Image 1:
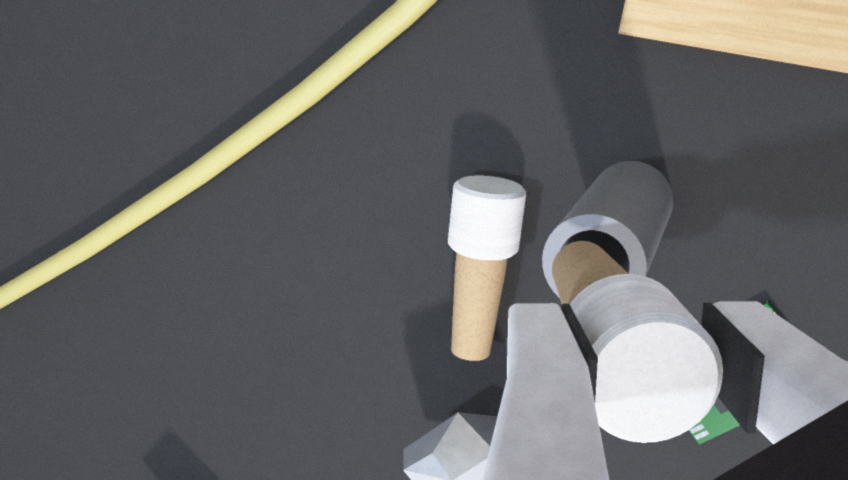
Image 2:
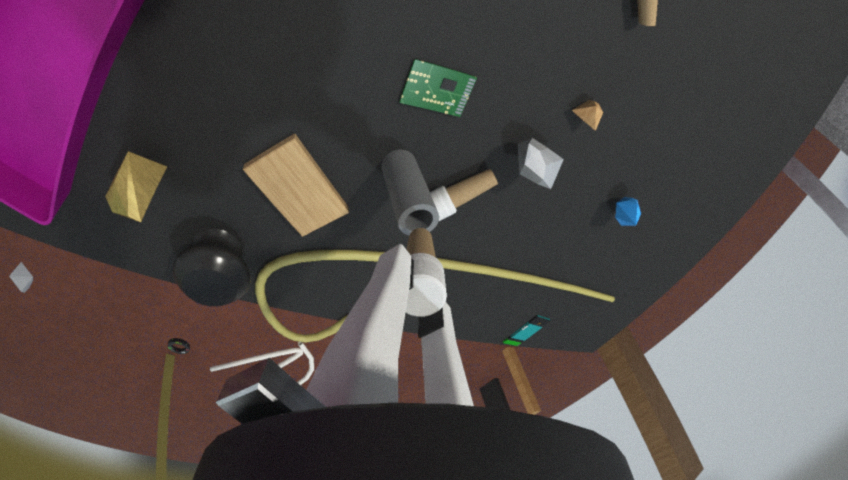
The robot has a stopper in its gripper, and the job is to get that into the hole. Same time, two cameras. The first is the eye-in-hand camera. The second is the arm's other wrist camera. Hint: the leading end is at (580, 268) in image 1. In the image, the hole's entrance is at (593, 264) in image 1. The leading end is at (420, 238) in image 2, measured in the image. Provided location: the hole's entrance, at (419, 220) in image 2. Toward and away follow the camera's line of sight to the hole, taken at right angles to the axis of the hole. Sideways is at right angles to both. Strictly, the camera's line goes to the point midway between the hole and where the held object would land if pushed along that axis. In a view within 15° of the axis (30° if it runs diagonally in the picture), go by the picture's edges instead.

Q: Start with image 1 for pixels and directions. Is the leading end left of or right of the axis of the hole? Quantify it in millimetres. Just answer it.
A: Left, 1.6 mm
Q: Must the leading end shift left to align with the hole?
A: No
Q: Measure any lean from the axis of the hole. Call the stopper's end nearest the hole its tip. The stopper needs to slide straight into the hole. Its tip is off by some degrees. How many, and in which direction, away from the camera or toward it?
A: 12 degrees, away from the camera.
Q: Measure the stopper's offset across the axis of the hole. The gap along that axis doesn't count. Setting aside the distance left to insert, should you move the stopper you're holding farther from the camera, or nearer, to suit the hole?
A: Farther
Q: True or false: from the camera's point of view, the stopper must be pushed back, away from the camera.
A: True
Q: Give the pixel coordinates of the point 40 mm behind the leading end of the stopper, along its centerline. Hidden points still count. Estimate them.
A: (639, 360)
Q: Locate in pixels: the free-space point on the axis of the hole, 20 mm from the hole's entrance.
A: (571, 301)
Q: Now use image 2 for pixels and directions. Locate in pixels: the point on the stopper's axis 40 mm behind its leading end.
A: (420, 287)
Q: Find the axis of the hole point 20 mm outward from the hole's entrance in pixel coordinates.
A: (429, 250)
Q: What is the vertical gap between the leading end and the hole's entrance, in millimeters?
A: 9.9 mm
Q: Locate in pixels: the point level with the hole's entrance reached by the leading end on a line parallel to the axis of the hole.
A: (415, 224)
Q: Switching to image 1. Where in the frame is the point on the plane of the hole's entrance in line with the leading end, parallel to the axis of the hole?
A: (590, 252)
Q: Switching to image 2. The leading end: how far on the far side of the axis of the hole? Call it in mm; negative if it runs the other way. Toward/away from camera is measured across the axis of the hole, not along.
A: 1.2
